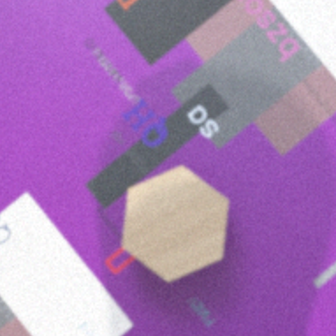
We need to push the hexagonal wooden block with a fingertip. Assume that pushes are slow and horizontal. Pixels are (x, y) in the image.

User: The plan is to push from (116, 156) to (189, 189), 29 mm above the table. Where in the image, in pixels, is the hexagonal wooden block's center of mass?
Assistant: (176, 222)

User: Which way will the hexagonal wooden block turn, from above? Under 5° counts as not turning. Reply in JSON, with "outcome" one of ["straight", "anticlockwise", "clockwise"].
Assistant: {"outcome": "clockwise"}
